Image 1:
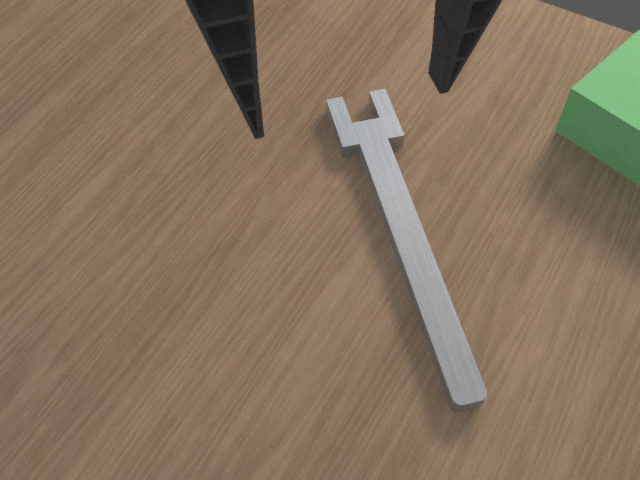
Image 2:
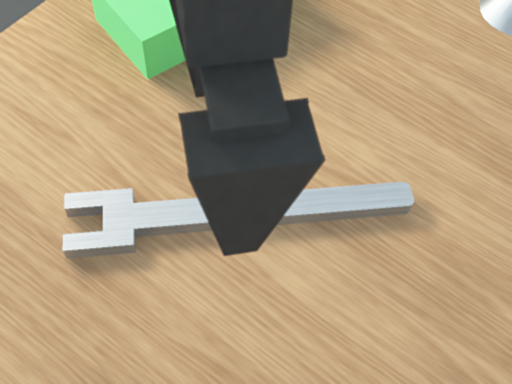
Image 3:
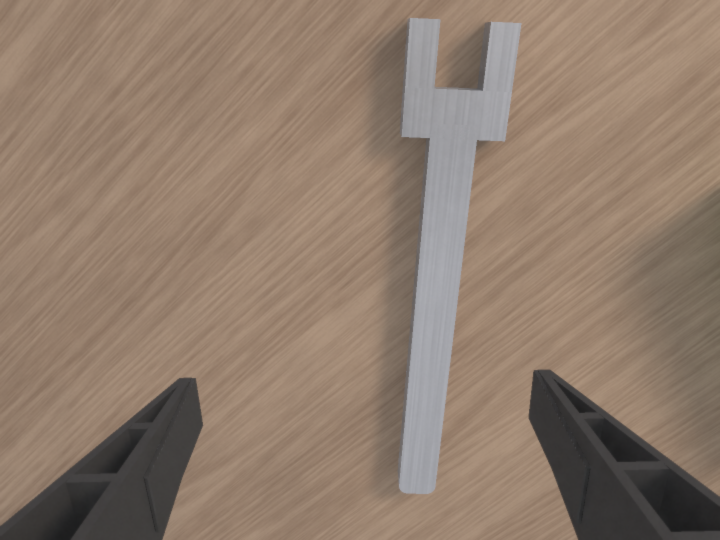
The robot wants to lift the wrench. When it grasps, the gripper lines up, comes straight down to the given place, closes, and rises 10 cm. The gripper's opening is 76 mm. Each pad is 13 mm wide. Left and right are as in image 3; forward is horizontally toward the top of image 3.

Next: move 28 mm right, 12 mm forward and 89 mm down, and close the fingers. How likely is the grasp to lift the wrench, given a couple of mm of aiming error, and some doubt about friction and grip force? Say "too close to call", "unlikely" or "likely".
likely
